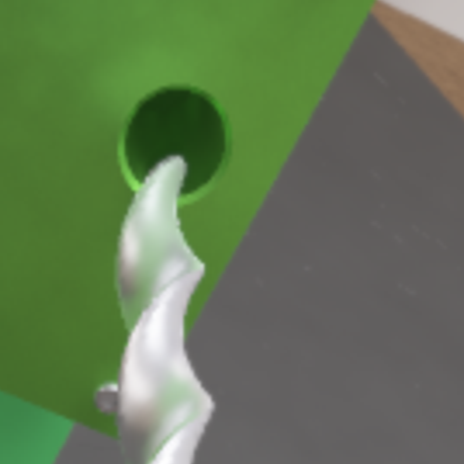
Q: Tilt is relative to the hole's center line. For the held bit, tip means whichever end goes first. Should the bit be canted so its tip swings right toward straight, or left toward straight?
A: Left

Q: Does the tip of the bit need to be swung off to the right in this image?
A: No.

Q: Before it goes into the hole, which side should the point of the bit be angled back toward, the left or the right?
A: It should be angled back toward the left.

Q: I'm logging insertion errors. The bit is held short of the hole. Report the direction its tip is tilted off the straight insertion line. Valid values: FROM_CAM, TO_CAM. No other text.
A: TO_CAM

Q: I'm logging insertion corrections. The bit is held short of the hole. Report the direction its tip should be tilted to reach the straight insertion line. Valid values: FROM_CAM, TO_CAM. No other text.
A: FROM_CAM

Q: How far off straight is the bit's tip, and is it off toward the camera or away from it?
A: 5°, toward the camera

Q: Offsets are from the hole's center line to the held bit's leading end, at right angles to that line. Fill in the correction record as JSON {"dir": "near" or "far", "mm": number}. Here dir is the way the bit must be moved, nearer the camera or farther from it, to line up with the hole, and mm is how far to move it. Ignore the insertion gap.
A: {"dir": "near", "mm": 3.4}

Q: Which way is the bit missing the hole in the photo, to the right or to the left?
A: It's missing it to the left.

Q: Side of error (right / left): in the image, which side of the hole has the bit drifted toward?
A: Left
